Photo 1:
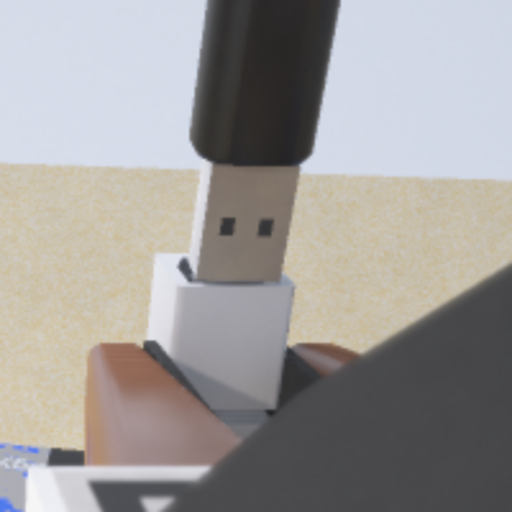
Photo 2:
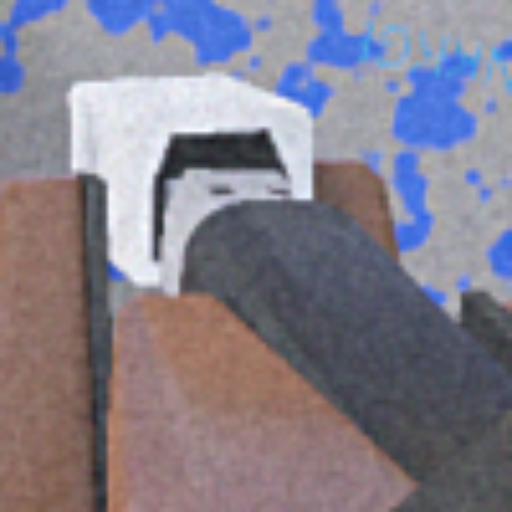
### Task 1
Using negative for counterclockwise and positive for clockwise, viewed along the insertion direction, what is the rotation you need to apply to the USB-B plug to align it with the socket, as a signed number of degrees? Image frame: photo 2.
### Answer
-4°

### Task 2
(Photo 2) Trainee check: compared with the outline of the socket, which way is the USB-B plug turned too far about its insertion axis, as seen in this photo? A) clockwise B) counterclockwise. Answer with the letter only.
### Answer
A

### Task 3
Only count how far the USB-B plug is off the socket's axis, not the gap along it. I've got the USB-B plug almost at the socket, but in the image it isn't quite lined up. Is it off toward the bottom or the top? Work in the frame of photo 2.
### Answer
bottom

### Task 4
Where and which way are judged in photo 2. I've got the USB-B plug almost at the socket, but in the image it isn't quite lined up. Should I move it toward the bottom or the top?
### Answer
top

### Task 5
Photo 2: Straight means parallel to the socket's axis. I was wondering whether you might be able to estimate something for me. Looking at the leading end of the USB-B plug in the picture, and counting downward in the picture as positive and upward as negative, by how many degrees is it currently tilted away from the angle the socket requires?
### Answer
-7°
